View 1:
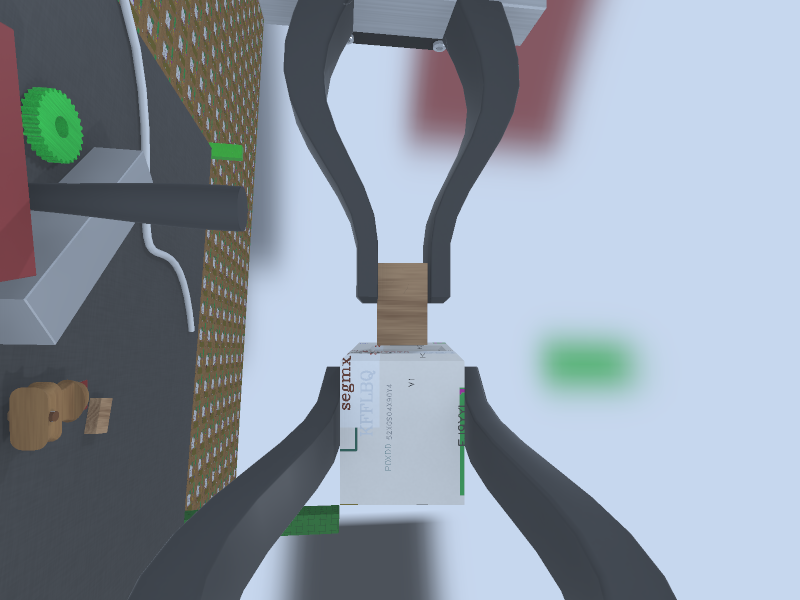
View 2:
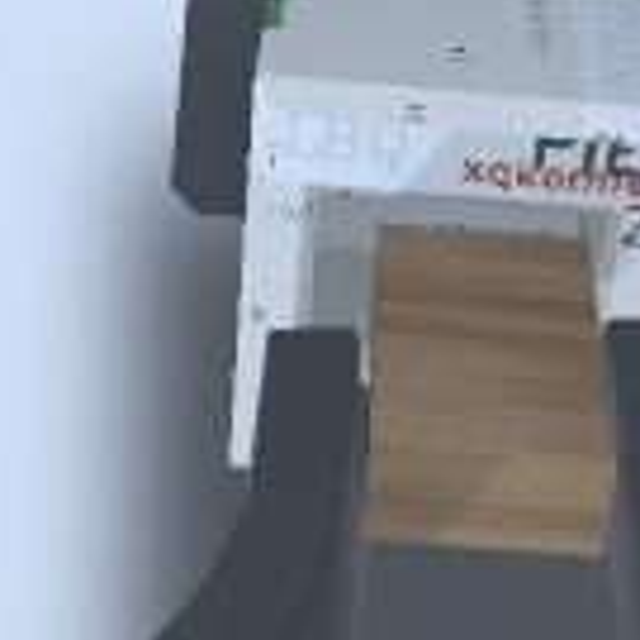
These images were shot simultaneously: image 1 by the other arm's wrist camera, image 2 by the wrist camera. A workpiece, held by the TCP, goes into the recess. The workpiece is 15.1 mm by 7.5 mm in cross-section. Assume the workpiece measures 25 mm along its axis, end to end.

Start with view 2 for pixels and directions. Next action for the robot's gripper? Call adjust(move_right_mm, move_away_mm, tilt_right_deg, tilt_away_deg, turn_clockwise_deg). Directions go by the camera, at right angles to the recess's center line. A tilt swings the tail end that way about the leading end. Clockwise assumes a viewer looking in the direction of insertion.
adjust(-1.8, 2.0, 0, 0, 0)
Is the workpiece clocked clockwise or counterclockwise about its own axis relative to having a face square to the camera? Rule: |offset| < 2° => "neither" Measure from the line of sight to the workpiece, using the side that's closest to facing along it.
clockwise
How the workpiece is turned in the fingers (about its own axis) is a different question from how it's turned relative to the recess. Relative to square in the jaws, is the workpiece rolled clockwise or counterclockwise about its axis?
clockwise
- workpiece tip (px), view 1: [402, 344]
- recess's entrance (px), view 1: [407, 348]
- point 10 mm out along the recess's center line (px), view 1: [407, 316]
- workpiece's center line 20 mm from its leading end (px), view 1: [402, 279]
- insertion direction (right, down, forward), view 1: [0.00, 1.00, -0.01]
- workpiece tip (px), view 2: [478, 274]
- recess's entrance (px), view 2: [454, 286]
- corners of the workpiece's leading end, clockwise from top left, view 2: [378, 222], [589, 239], [575, 326], [369, 309]
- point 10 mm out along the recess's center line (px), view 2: [455, 368]
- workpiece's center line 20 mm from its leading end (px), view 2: [485, 451]
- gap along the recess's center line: 1.5 mm
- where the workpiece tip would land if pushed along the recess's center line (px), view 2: [477, 263]
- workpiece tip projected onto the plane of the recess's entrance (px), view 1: [402, 349]
